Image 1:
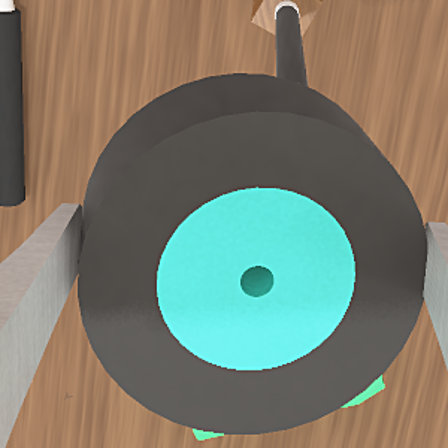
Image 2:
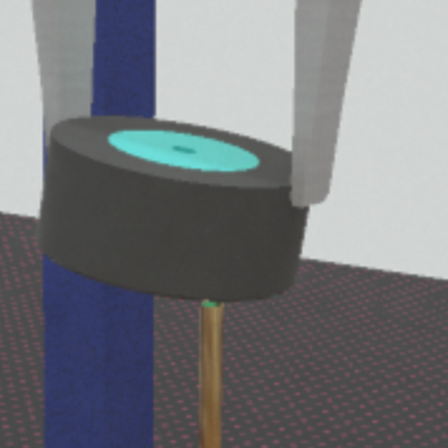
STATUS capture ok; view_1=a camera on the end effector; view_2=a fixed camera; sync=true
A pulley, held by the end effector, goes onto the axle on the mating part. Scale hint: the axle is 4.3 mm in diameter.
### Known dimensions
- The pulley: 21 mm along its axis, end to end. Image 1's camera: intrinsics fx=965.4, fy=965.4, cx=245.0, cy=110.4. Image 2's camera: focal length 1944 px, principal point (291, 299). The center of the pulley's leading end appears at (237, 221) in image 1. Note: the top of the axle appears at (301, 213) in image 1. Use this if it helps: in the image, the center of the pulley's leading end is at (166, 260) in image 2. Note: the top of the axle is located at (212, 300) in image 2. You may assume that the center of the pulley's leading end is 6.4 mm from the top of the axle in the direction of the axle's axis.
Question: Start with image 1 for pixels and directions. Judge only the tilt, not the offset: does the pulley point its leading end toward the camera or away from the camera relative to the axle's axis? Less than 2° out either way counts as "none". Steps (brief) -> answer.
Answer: Leading end at (237, 221)
20 mm back along its center line: (255, 276)
If it were straight, that would be at (232, 277)
The difference has a component of 0.4 px toward the camera
At about 6.42 px/mm, that's 0.4 / 6.42 = 0.1 mm
Its rear end leans asin(0.1 / 20) = 0° that way
Answer: none
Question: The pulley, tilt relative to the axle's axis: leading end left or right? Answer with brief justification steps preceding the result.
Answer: Leading end at (237, 221)
20 mm back along its center line: (255, 276)
If it were straight, that would be at (232, 277)
The difference has a component of 22.8 px right
At about 7.08 px/mm, that's 22.8 / 7.08 = 3.2 mm
Its rear end leans asin(3.2 / 20) = 9° that way, so its leading end points left
Answer: Left
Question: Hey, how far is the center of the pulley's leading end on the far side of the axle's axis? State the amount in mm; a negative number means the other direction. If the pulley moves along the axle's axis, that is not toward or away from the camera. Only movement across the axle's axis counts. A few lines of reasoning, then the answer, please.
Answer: Image 1: leading end at (237, 221), axle at (301, 213)
Image 2: leading end at (166, 260), axle at (212, 300)
Let g be the gap along the axis, d the offset away from image 1's camera, and s the offset to the right in image 1
s ≈ -10.4 mm
In image 1 it looks 0.6 mm out along the axis: 0.39 g + 0.92 d + 0.08 s = 0.6
In image 2 it looks 7.5 mm out along the axis: 0.98 g - 0.19 d - 0.1 s = 7.5
Solving: g = 6.4 mm, d = -1.1 mm
Answer: -1.1
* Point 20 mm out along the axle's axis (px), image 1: (305, 266)
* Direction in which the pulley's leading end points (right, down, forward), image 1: [-0.13, -0.28, 0.95]
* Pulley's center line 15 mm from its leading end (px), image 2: (178, 183)
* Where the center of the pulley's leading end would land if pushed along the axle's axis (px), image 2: (166, 293)
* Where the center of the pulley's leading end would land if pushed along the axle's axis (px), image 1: (239, 206)
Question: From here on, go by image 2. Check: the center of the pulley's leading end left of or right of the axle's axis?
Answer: Left
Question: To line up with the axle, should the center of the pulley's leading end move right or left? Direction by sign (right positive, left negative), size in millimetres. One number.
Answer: 8.6
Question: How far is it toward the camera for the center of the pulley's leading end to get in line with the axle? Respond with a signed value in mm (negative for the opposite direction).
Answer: 6.0
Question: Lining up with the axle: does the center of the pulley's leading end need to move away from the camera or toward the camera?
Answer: Toward
